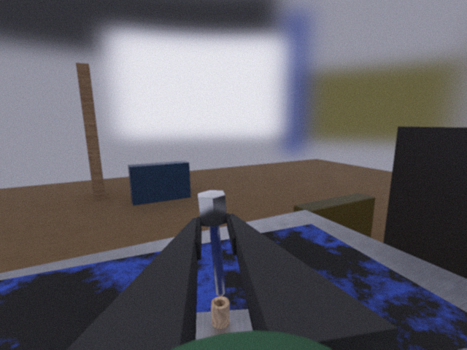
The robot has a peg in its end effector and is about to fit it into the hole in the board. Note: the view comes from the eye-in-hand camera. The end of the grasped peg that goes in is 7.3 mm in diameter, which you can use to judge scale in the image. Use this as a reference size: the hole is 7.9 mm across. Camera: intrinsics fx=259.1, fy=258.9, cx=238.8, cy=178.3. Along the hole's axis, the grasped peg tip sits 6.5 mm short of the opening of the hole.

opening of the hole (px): (220, 302)
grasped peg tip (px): (220, 295)
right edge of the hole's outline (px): (225, 302)
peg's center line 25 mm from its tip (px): (217, 264)
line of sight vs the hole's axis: 52°
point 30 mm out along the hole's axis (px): (219, 266)
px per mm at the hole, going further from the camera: 0.9
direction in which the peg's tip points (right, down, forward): [0.07, 0.97, 0.22]
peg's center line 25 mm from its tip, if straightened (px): (220, 264)
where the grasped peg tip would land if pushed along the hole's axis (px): (220, 302)
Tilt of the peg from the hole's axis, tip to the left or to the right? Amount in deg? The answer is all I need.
4° right
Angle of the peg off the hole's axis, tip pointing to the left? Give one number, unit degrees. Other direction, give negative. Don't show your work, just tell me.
-4
